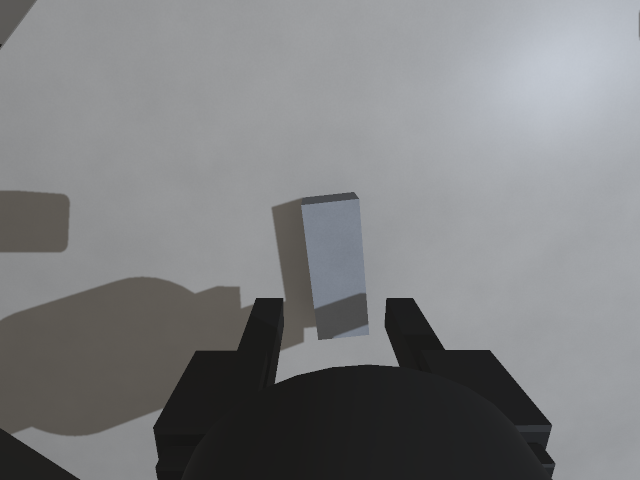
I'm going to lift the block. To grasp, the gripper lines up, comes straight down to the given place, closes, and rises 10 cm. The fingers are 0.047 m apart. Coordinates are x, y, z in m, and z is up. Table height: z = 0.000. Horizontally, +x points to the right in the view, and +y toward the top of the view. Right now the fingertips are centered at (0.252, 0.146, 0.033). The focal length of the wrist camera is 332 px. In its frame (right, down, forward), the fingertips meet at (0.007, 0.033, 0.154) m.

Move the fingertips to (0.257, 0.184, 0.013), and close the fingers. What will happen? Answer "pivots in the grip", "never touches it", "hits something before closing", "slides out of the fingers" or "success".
success

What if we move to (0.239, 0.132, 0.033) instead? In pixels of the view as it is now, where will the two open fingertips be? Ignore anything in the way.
(257, 338) and (356, 338)

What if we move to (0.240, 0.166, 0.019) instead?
(260, 259) and (357, 260)
